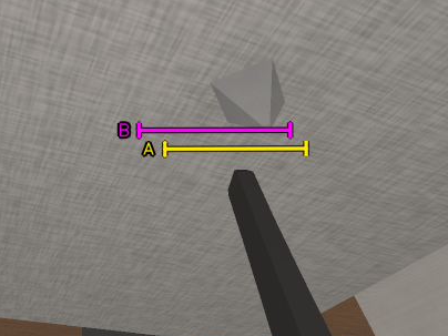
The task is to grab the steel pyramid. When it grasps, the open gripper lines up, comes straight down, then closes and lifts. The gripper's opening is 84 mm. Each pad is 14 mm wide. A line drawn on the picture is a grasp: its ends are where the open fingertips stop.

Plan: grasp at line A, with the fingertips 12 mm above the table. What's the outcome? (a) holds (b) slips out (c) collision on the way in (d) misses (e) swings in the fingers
d
